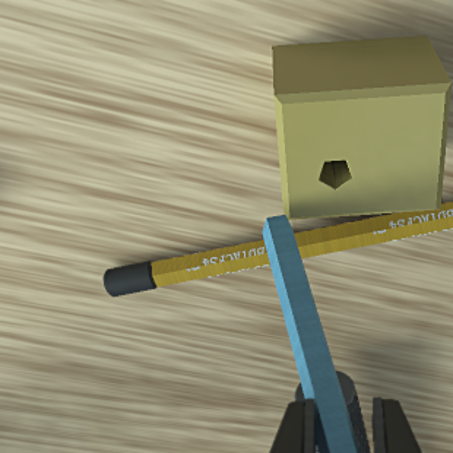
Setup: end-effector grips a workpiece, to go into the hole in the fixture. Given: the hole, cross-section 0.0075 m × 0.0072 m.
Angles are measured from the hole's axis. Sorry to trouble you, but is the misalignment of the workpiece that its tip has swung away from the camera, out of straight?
No
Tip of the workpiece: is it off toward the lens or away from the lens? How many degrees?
Toward the lens, 8.5°
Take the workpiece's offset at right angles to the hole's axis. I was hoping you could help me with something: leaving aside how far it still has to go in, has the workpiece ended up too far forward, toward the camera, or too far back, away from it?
back
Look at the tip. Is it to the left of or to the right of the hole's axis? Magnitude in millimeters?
14.5 mm left
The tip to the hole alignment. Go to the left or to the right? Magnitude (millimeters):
14.5 mm right
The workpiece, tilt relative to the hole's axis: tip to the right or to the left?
left
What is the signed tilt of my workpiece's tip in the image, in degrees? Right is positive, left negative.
-8.6°
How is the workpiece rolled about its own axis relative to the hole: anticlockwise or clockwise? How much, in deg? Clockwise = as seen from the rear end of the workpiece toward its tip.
0.0°
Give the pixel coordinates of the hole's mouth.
[335, 174]
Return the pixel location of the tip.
[276, 224]
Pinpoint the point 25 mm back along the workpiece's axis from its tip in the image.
[298, 302]
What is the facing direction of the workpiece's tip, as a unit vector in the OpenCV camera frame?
[-0.21, -0.73, 0.65]
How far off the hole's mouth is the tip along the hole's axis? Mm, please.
2.8 mm
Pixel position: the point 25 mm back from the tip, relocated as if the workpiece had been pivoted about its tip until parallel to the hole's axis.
[278, 292]
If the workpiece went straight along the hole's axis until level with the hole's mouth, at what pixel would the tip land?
[276, 218]
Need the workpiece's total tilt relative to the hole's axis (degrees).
12.0
